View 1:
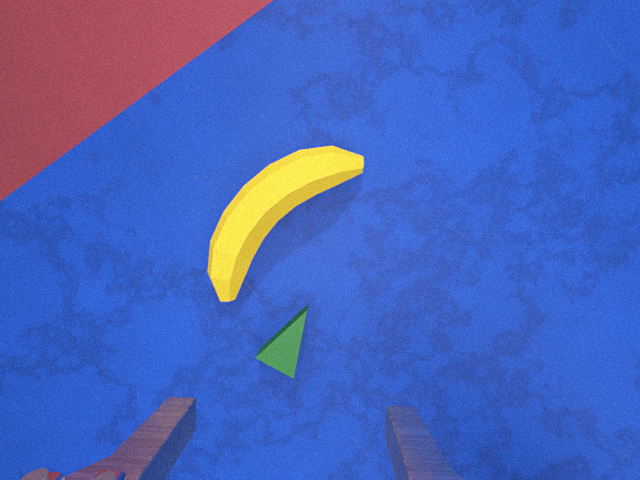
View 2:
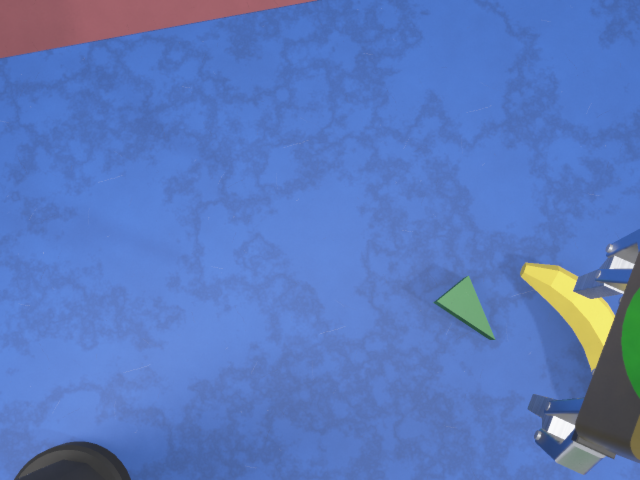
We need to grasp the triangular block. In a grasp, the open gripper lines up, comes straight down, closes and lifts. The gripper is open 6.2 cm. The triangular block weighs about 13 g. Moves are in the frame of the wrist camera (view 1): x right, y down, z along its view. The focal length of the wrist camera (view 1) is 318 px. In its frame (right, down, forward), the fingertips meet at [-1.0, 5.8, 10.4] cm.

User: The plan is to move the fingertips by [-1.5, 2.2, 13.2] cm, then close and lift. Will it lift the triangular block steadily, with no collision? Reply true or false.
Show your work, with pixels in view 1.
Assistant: Open fingertips: [245, 346] and [329, 349]
Their height above the table: 1.5 cm
Way in: clear.
The fingers overlap it by 0.3 cm from their tips.
Width at the pads: 2.6 cm
Once gripped, the pads press on it about 20° from head-on.
Weight: about 13 g
Center of mass: [286, 344], 0.3 cm horizontally from the middle of where it's gripped
The pads can hold that.
Answer: true
